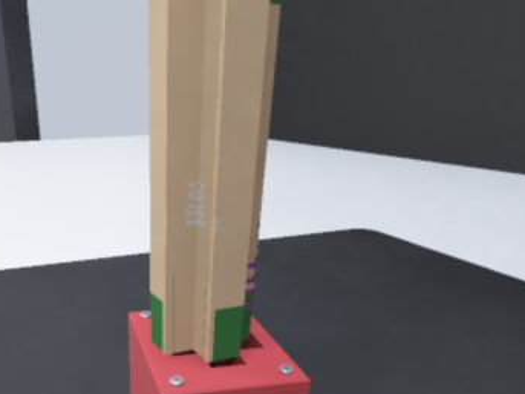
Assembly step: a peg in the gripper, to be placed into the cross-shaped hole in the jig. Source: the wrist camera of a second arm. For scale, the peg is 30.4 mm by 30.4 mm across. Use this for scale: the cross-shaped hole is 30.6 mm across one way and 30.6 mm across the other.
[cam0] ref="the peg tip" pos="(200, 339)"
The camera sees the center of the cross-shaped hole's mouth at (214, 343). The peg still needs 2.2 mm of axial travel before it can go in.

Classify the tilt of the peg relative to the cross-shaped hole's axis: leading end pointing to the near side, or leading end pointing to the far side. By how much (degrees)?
1° to the near side

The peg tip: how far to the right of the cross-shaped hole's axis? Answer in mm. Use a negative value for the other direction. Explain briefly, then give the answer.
Leading end at (200, 339), cross-shaped hole at (214, 343)
Gap along the axis ≈ 2.2 mm
Pushed straight in, it lands at (200, 345)
Its miss has a component of 13.8 px left
Scale that way ≈ 3.05 px/mm
Offset = 13.8 / 3.05 = 4.5 mm
So: -4.5

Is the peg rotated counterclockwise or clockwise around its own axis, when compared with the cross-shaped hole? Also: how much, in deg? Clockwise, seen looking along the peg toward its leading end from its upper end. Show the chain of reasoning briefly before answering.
Across its leading end, its midline runs from (157, 347) to (240, 331)
Matched to the cross-shaped hole, that would run from (154, 343) to (244, 335)
So it's rolled about 12° counterclockwise
So: 12° counterclockwise

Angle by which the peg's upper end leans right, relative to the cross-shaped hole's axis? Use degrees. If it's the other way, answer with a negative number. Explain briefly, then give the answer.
Leading end at (200, 339)
50 mm back along its center line: (207, 177)
If it were straight, that would be at (208, 177)
The difference has a component of 1.0 px left
At about 3.59 px/mm, that's 1.0 / 3.59 = 0.3 mm
Its upper end leans asin(0.3 / 50) = 0° that way
So: 0

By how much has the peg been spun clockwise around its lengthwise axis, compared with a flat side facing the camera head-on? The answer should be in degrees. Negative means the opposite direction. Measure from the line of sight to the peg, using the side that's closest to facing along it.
-29
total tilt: 1°
